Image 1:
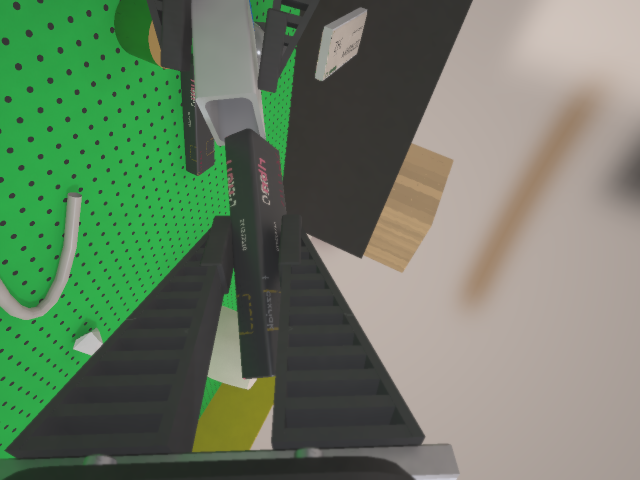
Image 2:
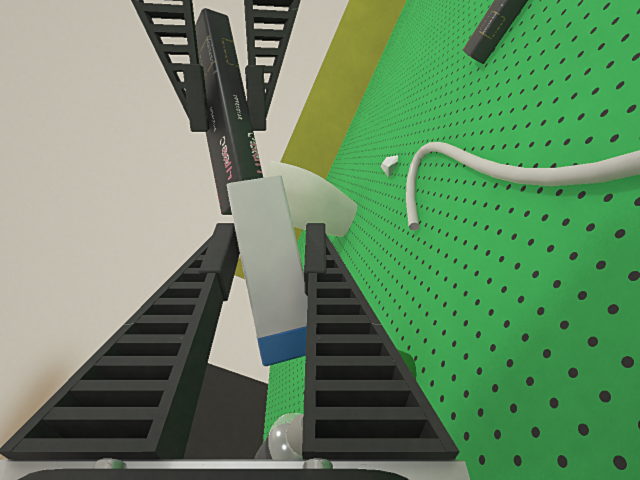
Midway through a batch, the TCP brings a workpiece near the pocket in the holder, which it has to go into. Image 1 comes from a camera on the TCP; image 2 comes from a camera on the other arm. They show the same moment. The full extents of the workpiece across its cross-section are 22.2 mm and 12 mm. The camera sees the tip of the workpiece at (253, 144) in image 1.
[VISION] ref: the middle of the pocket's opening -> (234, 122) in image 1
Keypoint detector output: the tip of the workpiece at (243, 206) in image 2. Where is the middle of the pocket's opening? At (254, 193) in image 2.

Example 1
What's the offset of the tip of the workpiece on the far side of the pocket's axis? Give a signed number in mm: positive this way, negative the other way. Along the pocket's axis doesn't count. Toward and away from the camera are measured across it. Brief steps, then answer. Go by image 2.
Image 2: tip at (243, 206), pocket at (254, 193)
Image 1: tip at (253, 144), pocket at (234, 122)
Let g be the gap along the axis, d the offset away from image 2's camera, and s the offset to the right in image 2
s ≈ -5.0 mm
In image 2 it looks -4.4 mm out along the axis: 0.95 g - 0.32 d - 0.01 s = -4.4
In image 1 it looks 8.4 mm out along the axis: 0.83 g + 0.55 d + 0.05 s = 8.4
Solving: g = 0.4 mm, d = 15.1 mm
Final answer: 15.1

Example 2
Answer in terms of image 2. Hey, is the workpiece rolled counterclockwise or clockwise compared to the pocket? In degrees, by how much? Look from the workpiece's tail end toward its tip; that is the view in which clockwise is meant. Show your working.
Across its tip, its midline runs from (231, 206) to (256, 206)
Matched to the pocket, that would run from (230, 208) to (257, 204)
So it's rolled about 26° counterclockwise
Final answer: counterclockwise, 26°

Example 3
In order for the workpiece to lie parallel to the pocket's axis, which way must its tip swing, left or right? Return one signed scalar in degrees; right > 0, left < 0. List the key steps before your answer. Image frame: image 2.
Tip at (243, 206)
50 mm back along its center line: (221, 97)
If it were straight, that would be at (221, 97)
The difference has a component of 0.0 px right
At about 2.36 px/mm, that's 0.0 / 2.36 = 0.0 mm
Its tail end leans asin(0.0 / 50) = 0° that way
Final answer: 0

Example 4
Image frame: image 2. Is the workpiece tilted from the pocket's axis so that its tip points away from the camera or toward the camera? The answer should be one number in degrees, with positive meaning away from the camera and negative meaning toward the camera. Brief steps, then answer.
Tip at (243, 206)
50 mm back along its center line: (221, 97)
If it were straight, that would be at (221, 97)
The difference has a component of 0.0 px toward the camera
At about 1.39 px/mm, that's 0.0 / 1.39 = 0.0 mm
Its tail end leans asin(0.0 / 50) = 0° that way
Final answer: 0

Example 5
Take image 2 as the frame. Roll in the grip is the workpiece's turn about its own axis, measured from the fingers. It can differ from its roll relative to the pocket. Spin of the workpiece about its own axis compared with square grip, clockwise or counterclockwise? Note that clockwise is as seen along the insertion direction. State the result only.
counterclockwise

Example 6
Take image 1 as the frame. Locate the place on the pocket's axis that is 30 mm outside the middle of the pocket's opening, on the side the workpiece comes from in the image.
(241, 203)

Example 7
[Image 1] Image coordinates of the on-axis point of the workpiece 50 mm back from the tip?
(265, 271)

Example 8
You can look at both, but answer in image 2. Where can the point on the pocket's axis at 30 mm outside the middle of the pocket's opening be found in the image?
(238, 120)

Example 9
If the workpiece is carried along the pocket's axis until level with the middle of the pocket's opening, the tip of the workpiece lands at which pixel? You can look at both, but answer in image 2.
(244, 207)

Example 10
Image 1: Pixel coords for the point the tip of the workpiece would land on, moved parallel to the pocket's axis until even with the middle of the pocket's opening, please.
(253, 143)
